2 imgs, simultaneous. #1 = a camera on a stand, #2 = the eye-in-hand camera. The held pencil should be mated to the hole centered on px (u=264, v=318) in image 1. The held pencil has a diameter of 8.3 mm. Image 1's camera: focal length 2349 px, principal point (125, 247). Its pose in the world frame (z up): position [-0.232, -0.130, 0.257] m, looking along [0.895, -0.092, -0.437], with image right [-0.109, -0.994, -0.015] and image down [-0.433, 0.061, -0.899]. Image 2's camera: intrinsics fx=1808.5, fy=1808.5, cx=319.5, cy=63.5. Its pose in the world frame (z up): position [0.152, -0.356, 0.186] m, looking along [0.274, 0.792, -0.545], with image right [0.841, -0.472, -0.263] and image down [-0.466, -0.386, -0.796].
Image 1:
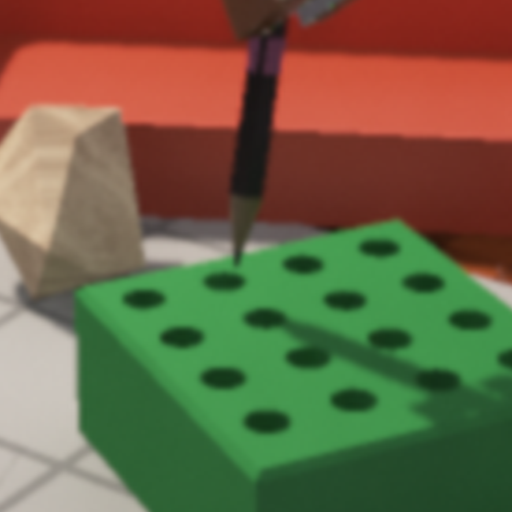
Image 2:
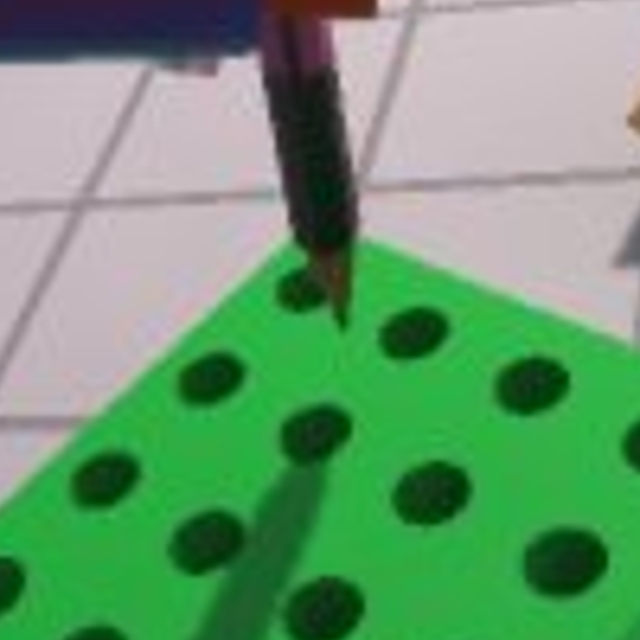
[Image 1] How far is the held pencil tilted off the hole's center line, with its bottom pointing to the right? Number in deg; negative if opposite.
-7

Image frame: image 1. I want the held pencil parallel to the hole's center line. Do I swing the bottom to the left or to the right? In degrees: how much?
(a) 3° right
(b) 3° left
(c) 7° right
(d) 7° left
c

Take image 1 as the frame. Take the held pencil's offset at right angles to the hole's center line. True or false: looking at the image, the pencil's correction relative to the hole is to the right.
True

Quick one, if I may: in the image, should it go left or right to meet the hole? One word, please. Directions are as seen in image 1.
right

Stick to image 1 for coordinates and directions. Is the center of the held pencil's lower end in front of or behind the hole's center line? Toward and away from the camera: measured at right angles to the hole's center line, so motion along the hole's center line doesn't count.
behind

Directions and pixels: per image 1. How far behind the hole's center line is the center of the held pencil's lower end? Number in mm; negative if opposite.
8

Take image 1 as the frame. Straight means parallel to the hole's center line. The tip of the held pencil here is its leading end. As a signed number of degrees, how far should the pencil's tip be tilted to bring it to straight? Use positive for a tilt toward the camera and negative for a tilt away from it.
-6°
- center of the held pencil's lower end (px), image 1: (235, 267)
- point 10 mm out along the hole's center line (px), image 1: (265, 275)
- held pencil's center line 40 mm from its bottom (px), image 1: (261, 82)
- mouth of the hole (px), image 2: (314, 433)
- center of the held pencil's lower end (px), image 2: (344, 329)
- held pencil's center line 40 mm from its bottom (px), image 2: (300, 75)
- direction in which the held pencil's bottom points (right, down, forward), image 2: [0.13, 0.77, 0.62]
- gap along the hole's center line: 8 mm
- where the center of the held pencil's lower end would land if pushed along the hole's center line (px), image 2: (359, 373)
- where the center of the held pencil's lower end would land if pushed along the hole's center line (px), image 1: (235, 299)

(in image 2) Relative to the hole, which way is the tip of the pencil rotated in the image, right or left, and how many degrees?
Left, 7 degrees
